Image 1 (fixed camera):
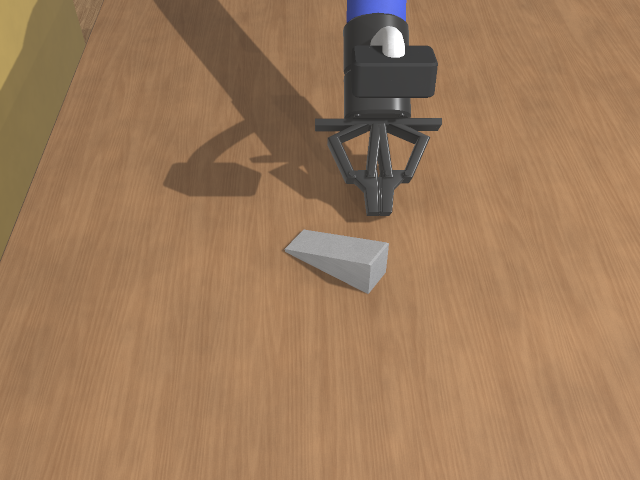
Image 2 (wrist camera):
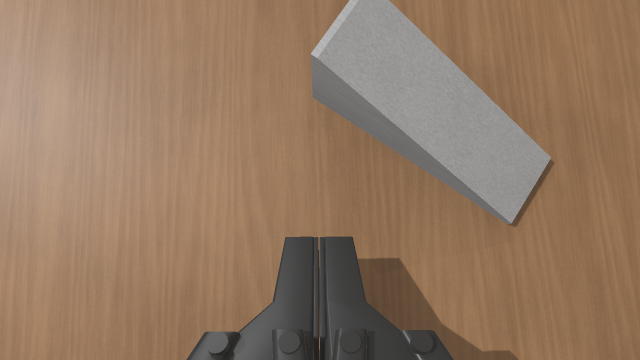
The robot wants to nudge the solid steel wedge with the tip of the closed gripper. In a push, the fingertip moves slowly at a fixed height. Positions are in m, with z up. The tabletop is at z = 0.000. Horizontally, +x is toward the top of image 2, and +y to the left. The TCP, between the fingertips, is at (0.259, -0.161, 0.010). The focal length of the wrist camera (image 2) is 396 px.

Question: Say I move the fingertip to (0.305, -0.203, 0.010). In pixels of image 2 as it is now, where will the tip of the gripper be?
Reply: (455, 100)

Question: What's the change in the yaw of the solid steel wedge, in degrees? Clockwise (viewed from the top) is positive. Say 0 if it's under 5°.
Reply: -41
